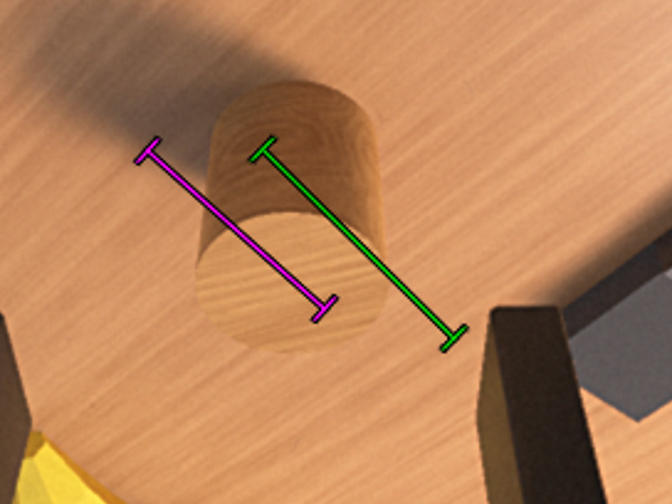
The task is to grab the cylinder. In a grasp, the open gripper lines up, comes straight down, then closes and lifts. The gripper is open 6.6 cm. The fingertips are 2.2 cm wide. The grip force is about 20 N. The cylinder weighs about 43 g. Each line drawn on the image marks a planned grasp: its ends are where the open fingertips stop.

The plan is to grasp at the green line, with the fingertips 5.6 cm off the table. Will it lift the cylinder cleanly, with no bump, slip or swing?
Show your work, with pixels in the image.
Open fingertips: (262, 149) and (454, 338)
Way in: clear.
Between the pads: nothing. They close 0.6 cm short of it.
Answer: No
